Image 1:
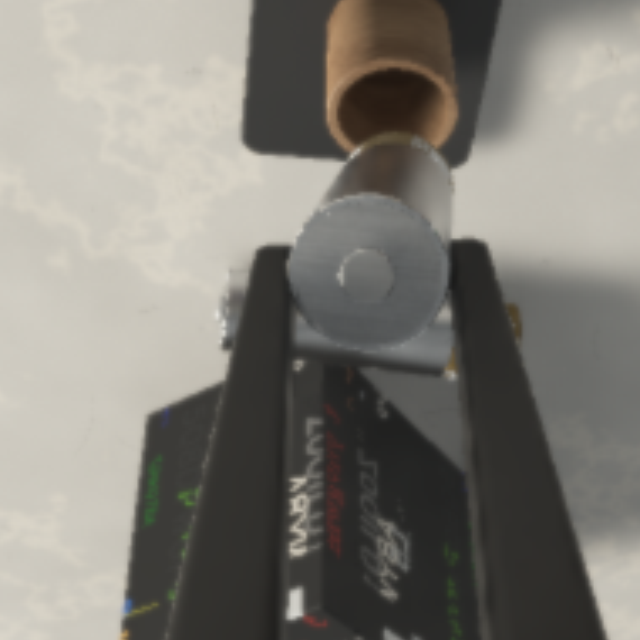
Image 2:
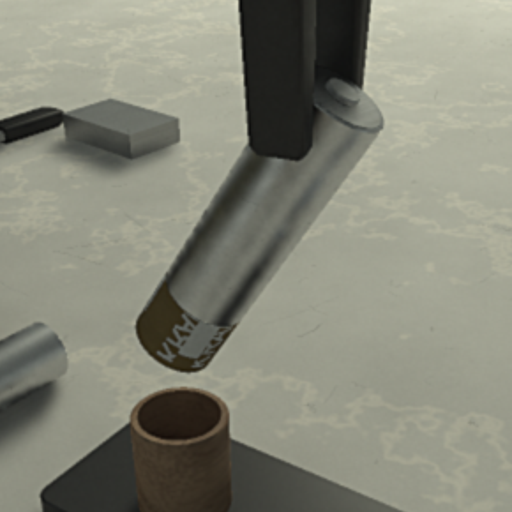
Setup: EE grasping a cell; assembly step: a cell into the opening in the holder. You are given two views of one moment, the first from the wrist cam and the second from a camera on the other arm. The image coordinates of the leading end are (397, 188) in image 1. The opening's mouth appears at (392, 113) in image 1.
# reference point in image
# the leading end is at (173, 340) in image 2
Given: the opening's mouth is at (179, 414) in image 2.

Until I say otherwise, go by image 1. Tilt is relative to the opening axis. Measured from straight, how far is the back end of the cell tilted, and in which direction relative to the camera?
32°, toward the camera
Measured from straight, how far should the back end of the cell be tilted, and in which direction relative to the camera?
32°, away from the camera
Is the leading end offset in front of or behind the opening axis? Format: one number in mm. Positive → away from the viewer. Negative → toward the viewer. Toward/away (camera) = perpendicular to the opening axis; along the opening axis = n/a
0.2
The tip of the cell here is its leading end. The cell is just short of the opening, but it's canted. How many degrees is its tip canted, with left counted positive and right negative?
-3°
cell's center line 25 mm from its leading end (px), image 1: (388, 214)
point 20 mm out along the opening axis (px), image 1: (396, 188)
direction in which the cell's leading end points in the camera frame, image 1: [0.05, -0.04, 1.00]
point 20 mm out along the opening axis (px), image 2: (174, 339)
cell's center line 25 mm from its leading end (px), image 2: (228, 260)
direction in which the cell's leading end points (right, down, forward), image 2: [-0.45, 0.63, 0.63]
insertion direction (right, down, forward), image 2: [0.05, 0.84, 0.54]
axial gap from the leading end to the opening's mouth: 19.7 mm
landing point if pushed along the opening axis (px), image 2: (178, 414)
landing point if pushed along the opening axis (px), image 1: (393, 114)
